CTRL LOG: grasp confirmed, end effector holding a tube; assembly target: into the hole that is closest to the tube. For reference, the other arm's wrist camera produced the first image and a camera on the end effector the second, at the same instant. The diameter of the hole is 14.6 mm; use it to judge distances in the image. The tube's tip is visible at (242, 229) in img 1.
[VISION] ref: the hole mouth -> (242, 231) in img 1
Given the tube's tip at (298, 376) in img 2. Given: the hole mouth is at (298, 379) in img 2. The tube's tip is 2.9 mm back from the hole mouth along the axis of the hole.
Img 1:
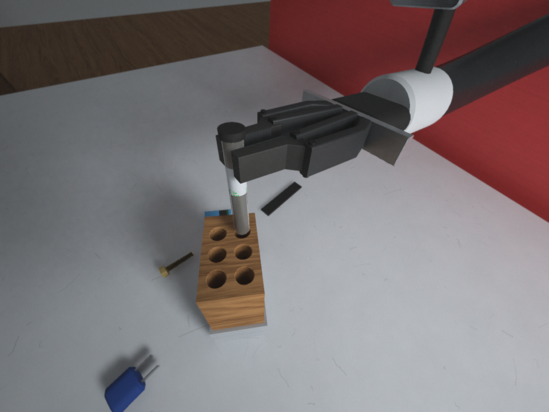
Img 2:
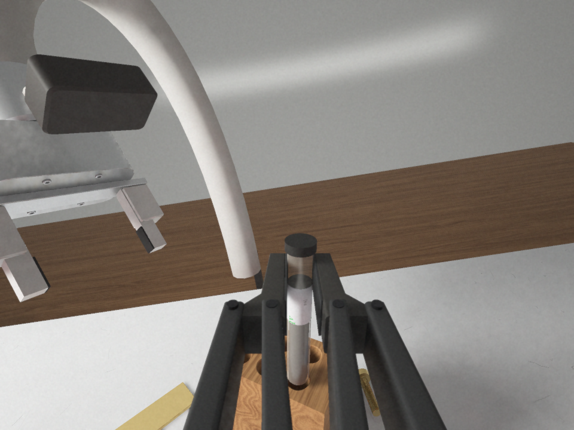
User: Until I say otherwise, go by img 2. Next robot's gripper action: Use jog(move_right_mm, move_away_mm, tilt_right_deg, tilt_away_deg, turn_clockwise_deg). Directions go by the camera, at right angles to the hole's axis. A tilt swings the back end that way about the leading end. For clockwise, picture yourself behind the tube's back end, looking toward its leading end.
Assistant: jog(0.0, 0.4, 0, 0, 0)
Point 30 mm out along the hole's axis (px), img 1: (239, 208)
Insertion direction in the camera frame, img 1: [-0.03, 0.70, 0.71]
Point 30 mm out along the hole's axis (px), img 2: (298, 342)
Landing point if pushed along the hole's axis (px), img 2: (298, 379)
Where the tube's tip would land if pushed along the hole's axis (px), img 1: (242, 231)
